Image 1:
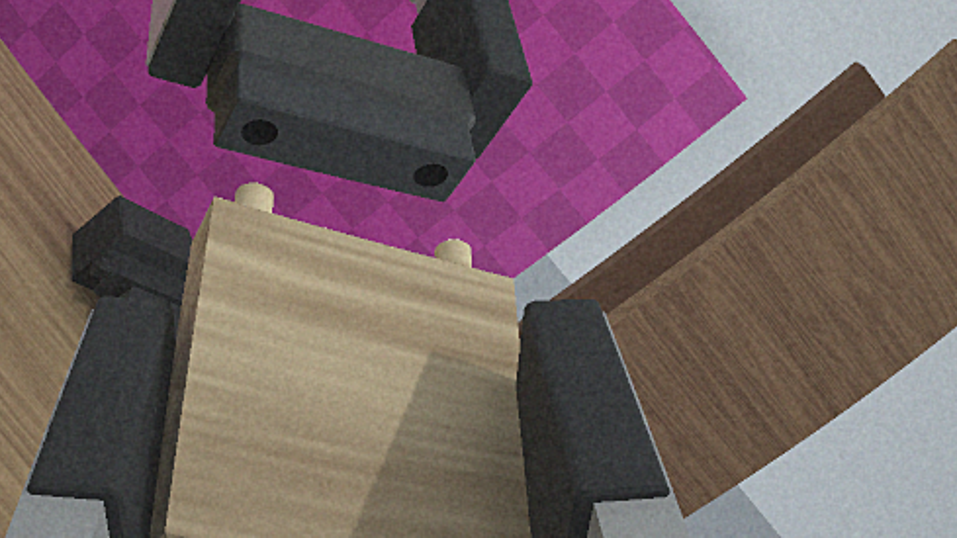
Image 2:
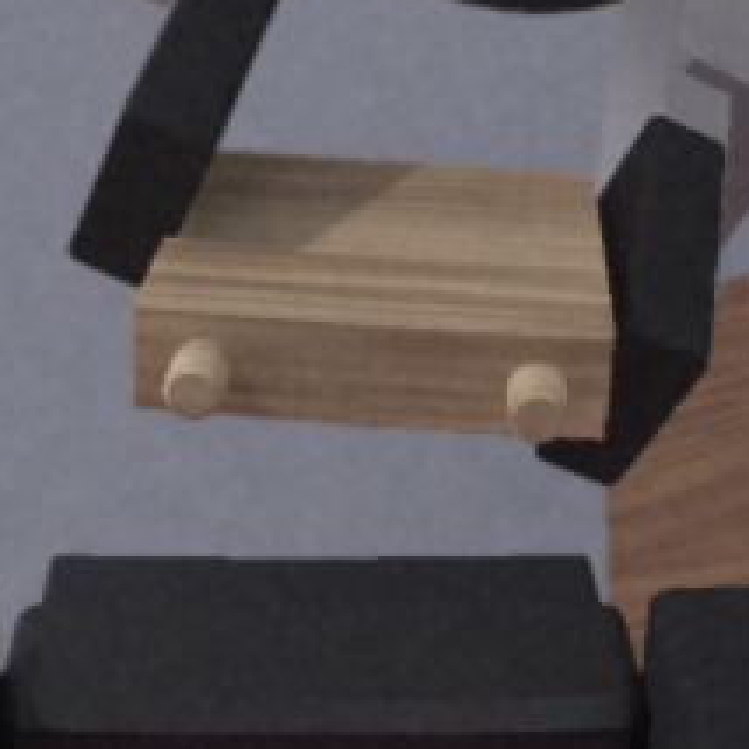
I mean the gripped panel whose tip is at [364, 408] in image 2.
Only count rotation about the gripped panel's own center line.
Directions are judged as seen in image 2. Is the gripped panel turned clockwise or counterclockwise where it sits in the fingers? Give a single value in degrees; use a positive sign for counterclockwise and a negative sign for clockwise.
22
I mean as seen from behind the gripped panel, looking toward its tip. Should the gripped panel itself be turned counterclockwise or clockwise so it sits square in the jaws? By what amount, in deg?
22° counterclockwise
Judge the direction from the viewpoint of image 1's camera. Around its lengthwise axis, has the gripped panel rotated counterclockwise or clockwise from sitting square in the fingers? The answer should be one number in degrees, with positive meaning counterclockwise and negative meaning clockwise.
-22
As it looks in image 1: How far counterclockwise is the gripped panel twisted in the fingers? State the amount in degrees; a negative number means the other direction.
-22
